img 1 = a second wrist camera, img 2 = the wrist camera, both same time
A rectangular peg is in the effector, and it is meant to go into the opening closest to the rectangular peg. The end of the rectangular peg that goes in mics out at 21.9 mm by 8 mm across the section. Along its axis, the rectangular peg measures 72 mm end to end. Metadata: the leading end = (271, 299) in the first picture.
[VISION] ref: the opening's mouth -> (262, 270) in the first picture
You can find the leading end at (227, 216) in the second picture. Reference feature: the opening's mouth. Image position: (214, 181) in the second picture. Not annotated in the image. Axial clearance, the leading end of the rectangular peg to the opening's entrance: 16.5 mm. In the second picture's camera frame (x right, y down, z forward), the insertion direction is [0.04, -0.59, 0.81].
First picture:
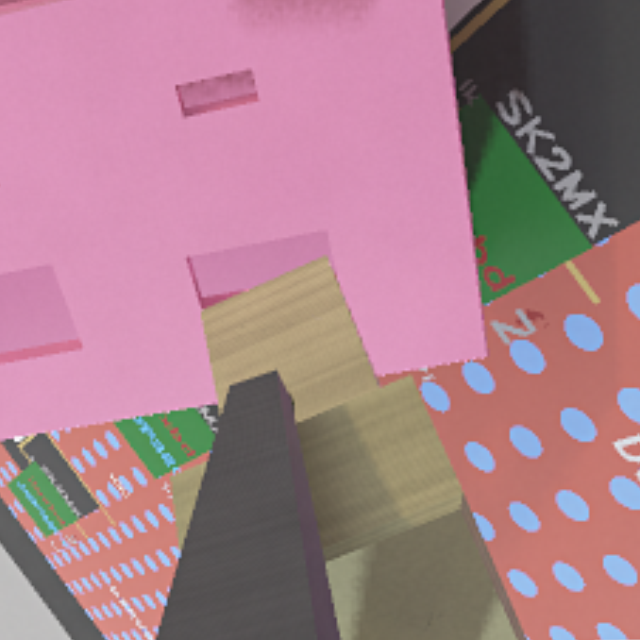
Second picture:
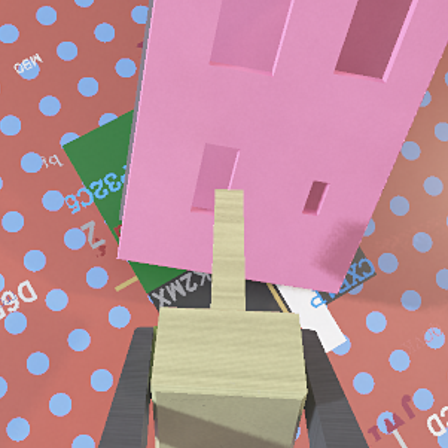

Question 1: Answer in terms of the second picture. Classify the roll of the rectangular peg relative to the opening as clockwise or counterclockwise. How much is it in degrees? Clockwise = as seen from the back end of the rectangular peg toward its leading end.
counterclockwise, 10°
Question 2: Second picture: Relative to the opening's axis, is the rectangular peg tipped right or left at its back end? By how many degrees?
left, 3°
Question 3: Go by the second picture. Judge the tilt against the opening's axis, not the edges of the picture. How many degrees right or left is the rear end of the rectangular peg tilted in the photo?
3° left.
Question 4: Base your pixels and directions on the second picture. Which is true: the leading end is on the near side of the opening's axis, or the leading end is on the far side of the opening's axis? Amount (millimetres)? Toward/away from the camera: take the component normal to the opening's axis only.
far side, 3.4 mm
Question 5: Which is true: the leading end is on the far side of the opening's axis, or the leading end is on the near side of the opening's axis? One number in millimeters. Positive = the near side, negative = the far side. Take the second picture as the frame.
-3.4
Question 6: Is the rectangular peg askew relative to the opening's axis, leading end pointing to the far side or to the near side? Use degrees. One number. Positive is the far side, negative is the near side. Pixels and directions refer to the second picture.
-8
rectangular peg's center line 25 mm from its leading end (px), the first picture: (298, 389)
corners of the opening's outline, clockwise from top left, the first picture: (185, 257), (326, 229), (338, 283), (201, 308)
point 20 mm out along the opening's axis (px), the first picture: (262, 334)
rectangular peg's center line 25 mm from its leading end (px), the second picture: (226, 275)
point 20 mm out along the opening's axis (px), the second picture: (216, 213)
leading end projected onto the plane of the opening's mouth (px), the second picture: (225, 190)
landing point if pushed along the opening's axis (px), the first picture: (270, 247)
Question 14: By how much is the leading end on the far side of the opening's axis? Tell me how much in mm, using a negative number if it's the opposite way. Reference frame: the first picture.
-4.5
